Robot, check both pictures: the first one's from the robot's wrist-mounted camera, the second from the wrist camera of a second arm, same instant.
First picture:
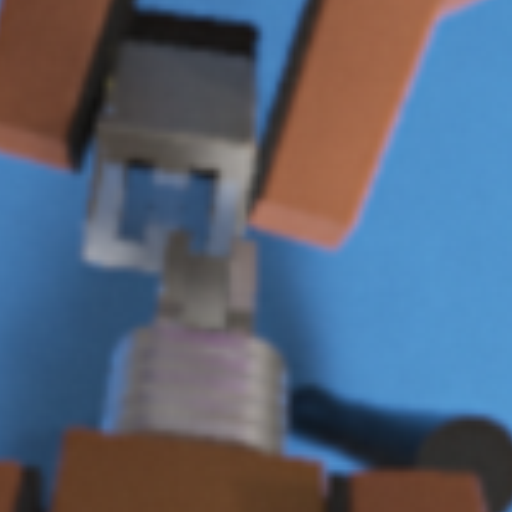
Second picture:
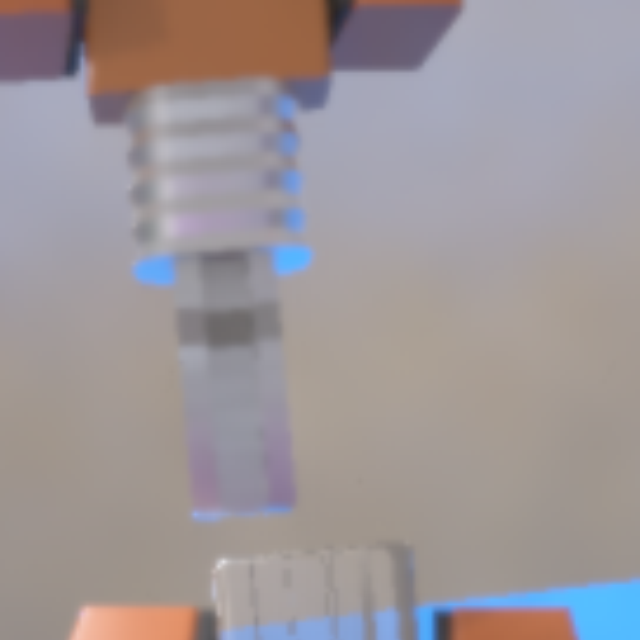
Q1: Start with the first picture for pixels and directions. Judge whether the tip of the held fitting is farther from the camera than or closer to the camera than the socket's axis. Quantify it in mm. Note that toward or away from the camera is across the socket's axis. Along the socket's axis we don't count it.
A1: Farther, 3.8 mm
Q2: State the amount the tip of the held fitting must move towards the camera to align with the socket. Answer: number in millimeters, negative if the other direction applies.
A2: 3.8
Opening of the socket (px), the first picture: (166, 206)
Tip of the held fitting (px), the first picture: (206, 271)
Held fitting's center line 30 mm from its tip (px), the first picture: (188, 497)
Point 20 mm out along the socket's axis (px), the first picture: (149, 335)
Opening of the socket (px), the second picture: (306, 552)
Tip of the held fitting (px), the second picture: (243, 513)
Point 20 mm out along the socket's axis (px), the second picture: (280, 255)
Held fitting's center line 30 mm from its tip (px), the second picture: (209, 92)
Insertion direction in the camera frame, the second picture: [0.09, 0.99, 0.05]
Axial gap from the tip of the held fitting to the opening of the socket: 3.2 mm
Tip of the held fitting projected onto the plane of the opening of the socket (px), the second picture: (248, 559)
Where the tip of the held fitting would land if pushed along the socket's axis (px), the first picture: (207, 253)
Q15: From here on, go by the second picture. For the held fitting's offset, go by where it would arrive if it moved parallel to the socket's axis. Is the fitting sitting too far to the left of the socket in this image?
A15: Yes
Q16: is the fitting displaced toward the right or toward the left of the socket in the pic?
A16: toward the left
